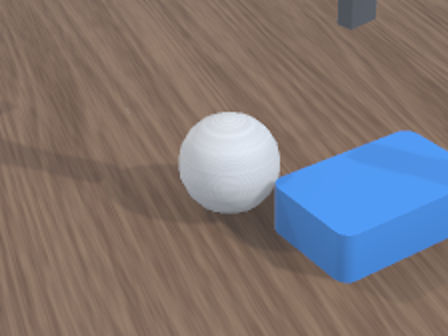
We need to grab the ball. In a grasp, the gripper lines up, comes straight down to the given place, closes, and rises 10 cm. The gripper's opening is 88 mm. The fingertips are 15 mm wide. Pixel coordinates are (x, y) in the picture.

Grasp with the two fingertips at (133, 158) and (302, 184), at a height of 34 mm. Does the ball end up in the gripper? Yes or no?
No
